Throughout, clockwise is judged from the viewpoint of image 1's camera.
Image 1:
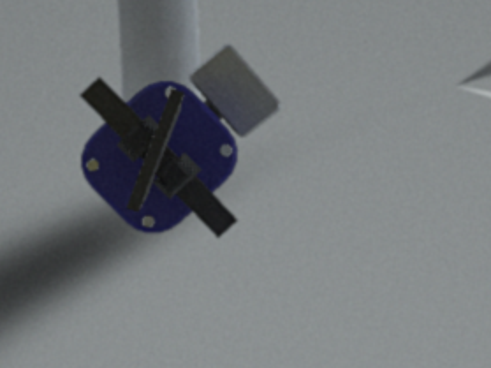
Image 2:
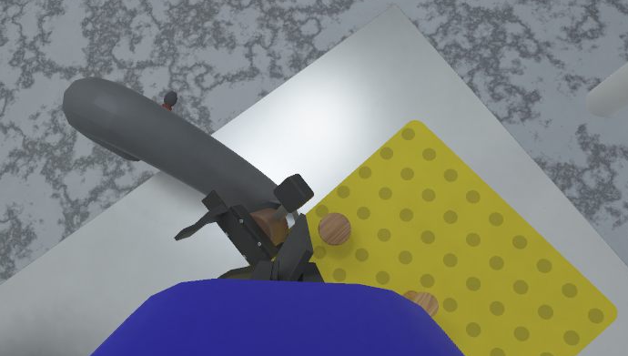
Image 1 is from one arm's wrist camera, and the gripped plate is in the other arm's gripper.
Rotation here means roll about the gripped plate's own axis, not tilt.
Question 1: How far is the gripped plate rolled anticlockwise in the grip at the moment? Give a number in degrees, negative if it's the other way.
26.8
